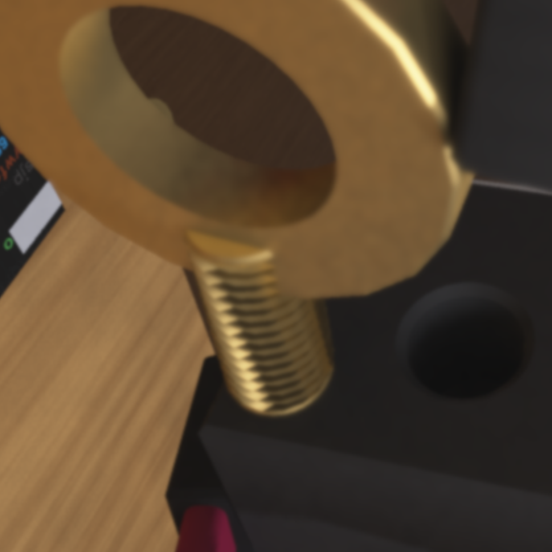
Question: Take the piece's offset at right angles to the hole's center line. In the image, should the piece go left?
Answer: No

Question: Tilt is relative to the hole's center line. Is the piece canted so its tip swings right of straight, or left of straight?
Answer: Left

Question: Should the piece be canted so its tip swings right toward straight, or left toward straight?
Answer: Right

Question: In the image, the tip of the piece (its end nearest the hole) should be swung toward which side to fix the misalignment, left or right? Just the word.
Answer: right

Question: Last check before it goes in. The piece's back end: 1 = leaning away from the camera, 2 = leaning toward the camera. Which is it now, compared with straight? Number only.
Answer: 2

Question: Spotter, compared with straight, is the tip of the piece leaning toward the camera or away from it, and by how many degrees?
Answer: Away from the camera, 2.3°
